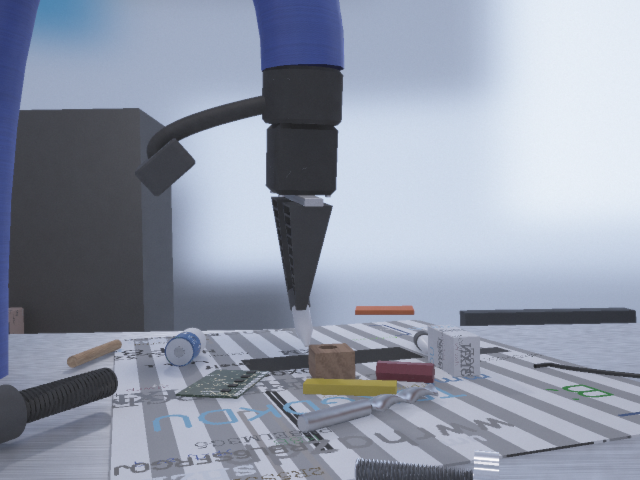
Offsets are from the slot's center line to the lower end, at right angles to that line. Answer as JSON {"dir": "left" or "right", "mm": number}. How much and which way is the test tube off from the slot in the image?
{"dir": "left", "mm": 17}
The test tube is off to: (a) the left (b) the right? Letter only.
a
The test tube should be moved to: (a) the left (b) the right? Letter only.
b
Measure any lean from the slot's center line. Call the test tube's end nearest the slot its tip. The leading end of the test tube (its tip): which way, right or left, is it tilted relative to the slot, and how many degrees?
Right, 9°
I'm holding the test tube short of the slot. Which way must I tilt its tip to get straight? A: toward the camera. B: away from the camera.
B
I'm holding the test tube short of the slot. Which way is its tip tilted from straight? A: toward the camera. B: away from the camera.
A
